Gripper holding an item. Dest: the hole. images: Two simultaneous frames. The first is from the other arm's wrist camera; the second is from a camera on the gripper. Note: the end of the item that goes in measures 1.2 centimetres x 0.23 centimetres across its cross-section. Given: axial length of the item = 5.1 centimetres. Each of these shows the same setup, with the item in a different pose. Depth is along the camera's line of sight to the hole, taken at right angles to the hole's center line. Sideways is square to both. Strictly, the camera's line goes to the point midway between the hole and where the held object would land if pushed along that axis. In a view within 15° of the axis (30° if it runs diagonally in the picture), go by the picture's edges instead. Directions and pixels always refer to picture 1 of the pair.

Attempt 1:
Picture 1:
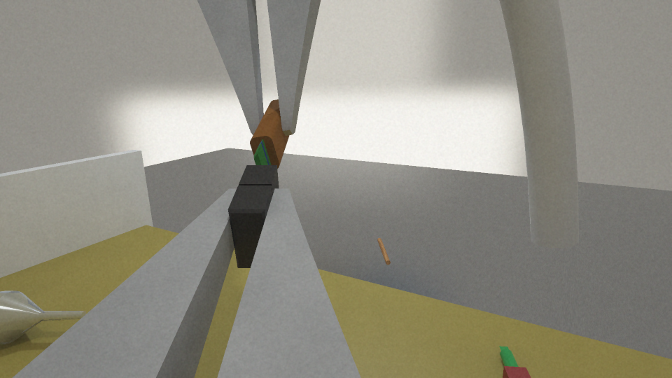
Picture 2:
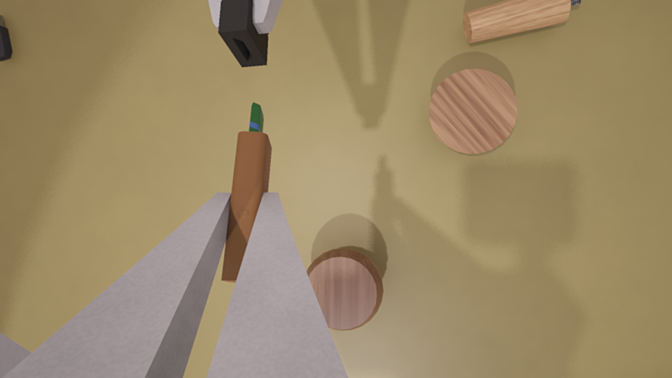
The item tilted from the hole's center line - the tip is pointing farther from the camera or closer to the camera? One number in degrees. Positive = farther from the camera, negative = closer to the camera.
1.7

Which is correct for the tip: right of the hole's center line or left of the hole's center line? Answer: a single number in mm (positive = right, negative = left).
-4.2

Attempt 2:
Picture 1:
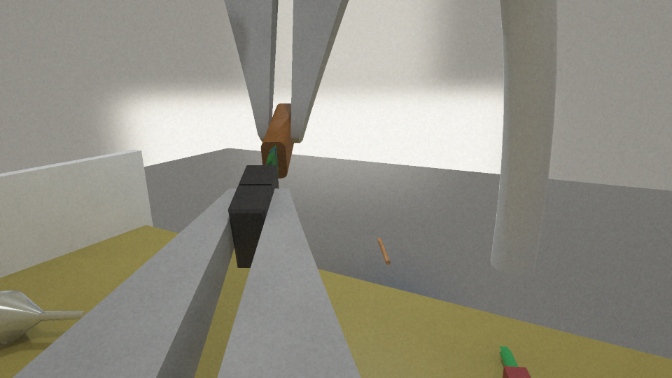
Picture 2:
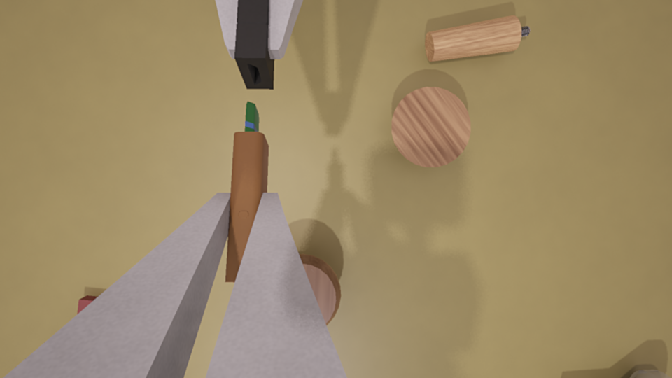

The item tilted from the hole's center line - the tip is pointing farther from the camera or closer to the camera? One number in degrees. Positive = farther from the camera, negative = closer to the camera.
0.0

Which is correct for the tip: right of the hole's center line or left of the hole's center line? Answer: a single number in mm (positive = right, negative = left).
0.0

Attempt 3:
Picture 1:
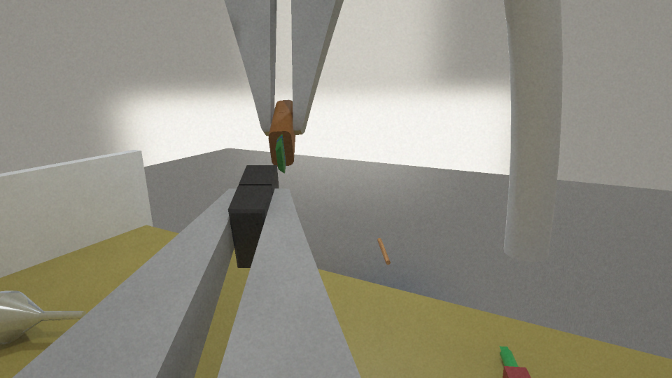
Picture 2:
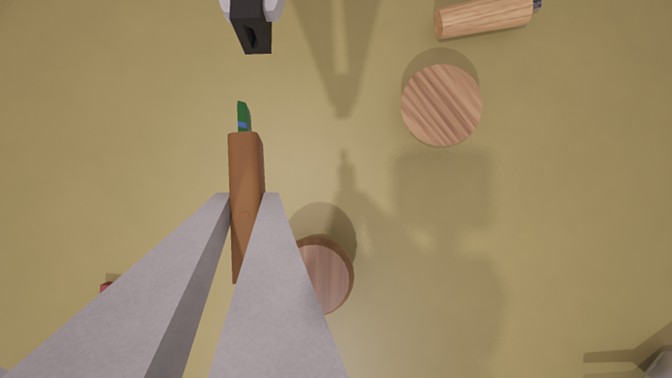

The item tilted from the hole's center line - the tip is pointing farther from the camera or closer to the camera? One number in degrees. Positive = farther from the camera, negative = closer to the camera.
-3.1

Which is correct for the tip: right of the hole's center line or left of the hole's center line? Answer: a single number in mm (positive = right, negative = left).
1.8
